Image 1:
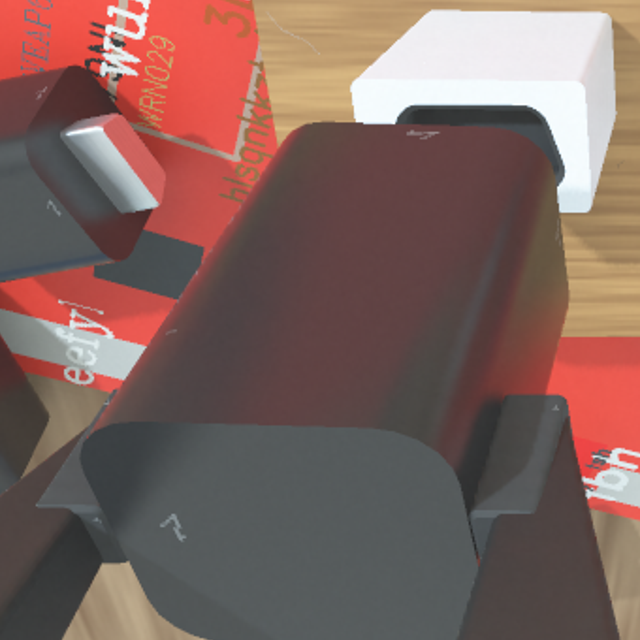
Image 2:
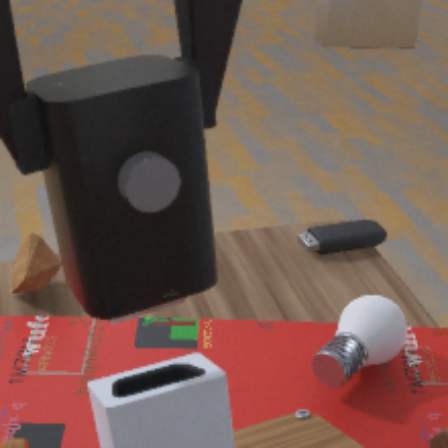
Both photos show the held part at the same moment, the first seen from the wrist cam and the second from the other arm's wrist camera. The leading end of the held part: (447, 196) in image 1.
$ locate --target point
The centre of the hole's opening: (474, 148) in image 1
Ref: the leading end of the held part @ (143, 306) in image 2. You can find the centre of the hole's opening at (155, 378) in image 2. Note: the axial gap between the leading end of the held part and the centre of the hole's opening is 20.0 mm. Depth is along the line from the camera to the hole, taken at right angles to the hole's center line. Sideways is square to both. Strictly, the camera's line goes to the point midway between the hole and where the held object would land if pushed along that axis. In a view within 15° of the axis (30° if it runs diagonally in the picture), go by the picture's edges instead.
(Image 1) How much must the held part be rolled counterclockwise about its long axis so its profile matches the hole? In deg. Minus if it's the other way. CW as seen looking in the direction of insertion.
0

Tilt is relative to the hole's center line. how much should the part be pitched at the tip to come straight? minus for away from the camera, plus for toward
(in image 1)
-14°

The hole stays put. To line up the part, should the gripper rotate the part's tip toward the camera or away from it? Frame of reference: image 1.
Rotate the tip 14° away from the camera.
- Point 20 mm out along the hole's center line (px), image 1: (447, 194)
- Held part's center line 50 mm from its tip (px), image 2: (114, 114)
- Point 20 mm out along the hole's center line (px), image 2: (143, 305)
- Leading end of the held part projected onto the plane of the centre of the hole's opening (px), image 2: (155, 378)
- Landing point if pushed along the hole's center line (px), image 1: (474, 150)
